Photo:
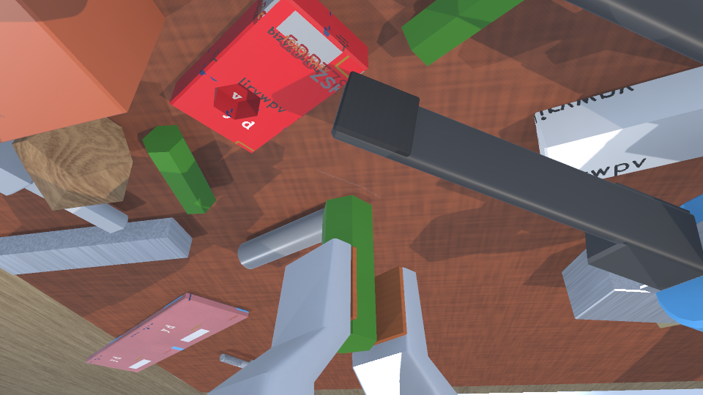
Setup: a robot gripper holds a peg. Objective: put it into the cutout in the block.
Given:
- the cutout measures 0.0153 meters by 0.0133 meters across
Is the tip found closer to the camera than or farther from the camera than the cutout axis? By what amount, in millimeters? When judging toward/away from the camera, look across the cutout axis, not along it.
3.5 mm farther
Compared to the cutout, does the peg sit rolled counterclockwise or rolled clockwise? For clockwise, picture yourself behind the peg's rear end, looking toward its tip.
Counterclockwise
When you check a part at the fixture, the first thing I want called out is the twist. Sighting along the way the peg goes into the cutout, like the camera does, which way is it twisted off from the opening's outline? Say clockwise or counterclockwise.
counterclockwise
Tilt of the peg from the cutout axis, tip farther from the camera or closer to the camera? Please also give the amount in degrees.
0°
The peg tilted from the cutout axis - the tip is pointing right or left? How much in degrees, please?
0°
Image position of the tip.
(346, 209)
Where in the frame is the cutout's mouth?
(236, 102)
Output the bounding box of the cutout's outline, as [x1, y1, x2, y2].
[213, 83, 260, 119]
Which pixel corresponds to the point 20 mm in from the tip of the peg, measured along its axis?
(346, 275)
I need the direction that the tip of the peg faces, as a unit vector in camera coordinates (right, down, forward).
[0.00, -0.81, 0.58]
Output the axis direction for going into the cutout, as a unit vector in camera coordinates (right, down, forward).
[0.01, -0.81, 0.58]
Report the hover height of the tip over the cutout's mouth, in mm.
32.4
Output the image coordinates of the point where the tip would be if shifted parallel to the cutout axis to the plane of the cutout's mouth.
(348, 125)
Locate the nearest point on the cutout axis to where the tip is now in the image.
(218, 188)
